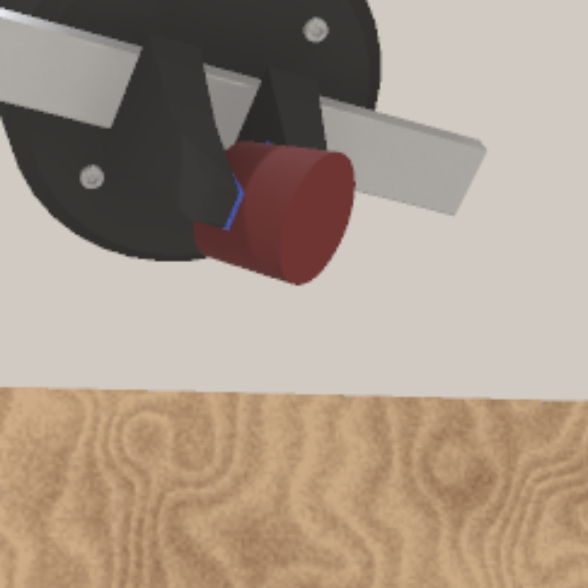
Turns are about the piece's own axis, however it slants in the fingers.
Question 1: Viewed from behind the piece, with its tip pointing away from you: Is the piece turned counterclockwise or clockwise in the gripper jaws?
counterclockwise
